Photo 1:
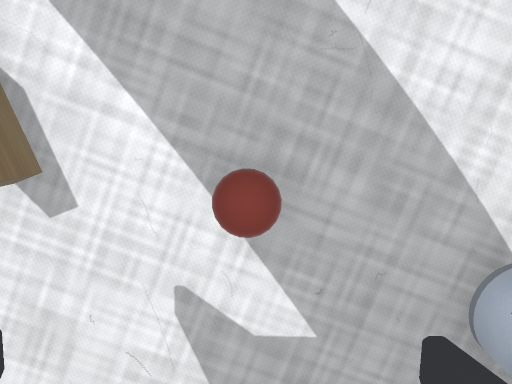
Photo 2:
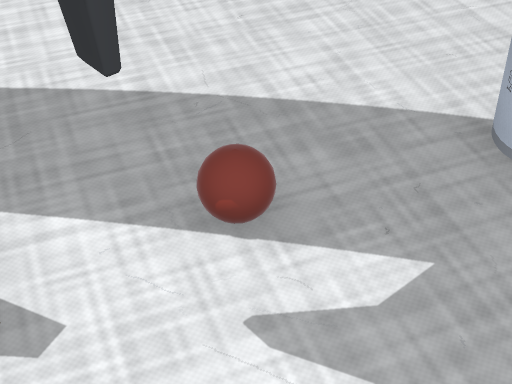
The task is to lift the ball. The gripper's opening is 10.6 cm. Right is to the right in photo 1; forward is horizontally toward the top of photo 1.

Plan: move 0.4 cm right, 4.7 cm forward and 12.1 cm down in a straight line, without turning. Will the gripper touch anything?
Yes
